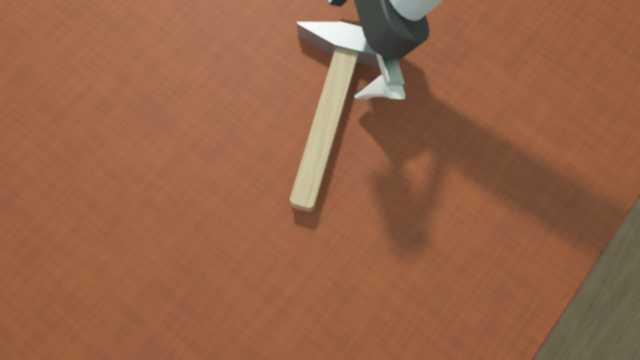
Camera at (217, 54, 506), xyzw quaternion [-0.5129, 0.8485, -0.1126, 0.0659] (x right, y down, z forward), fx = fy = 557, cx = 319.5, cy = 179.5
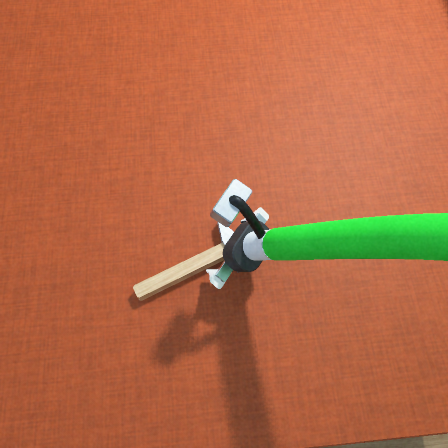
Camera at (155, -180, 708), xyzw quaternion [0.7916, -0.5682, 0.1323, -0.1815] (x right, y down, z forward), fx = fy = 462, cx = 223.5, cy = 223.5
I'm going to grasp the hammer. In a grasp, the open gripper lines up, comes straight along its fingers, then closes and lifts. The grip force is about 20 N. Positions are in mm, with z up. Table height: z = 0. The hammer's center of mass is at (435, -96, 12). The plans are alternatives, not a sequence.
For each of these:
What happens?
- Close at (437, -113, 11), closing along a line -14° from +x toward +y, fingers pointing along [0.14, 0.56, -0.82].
It's held firmly, and lifts cleanly.
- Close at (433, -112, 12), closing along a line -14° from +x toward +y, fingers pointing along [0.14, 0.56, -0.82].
It's held firmly, and lifts cleanly.
